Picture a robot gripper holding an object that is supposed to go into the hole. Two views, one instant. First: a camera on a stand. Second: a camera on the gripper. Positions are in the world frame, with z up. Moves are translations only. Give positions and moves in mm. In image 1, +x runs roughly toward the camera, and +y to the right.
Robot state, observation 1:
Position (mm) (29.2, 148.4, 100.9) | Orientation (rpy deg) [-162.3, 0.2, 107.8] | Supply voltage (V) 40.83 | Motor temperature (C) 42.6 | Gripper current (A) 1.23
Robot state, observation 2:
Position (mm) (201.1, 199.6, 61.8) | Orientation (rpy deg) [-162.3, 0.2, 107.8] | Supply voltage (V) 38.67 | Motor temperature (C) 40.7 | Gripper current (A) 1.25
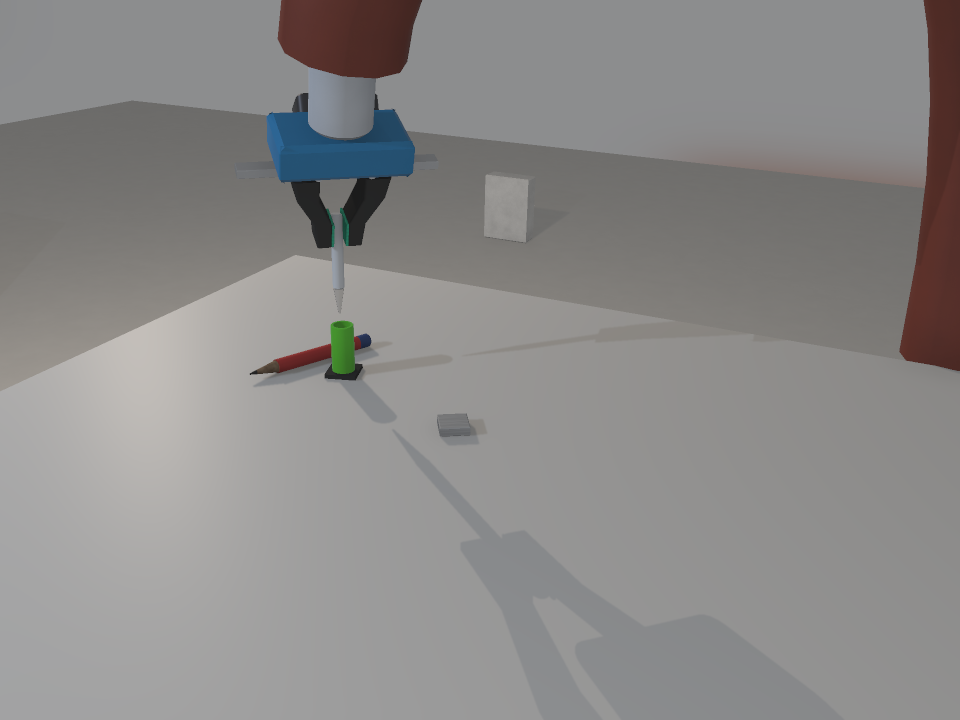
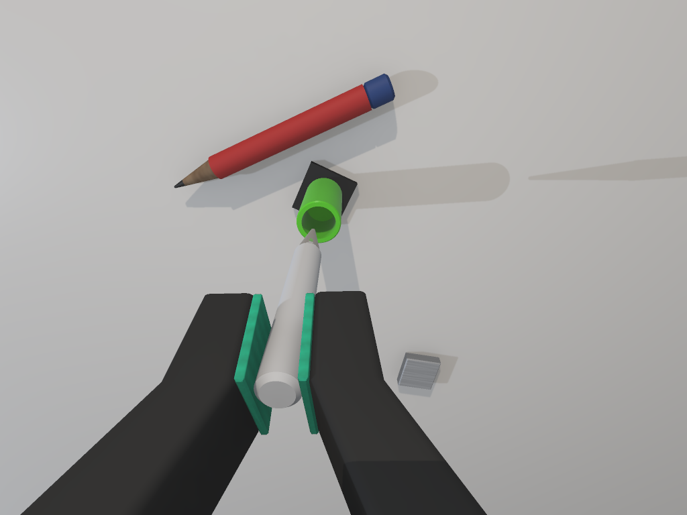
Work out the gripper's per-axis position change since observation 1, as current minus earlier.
(171.9, 51.2, -39.1)

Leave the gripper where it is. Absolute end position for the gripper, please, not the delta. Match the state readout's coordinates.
(201.1, 199.6, 61.8)
